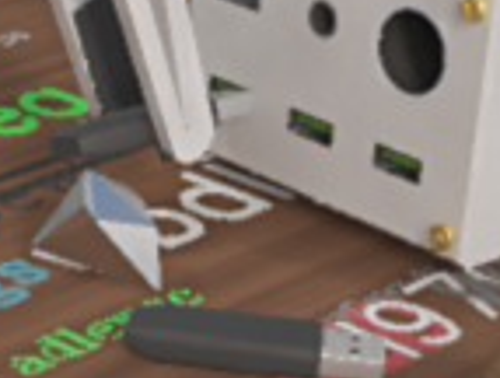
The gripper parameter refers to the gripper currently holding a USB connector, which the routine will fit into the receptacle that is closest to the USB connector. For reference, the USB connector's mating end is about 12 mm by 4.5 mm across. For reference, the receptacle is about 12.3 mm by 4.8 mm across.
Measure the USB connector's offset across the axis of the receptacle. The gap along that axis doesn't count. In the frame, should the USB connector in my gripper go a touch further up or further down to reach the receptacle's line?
up
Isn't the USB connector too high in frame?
No
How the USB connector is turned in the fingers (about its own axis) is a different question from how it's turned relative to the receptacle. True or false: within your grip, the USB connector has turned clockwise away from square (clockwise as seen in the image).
False
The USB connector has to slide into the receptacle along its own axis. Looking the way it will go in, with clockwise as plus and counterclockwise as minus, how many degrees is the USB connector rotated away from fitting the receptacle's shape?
-18.3°
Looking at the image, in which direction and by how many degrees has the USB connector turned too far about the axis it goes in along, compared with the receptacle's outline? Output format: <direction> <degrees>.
counterclockwise 18.3
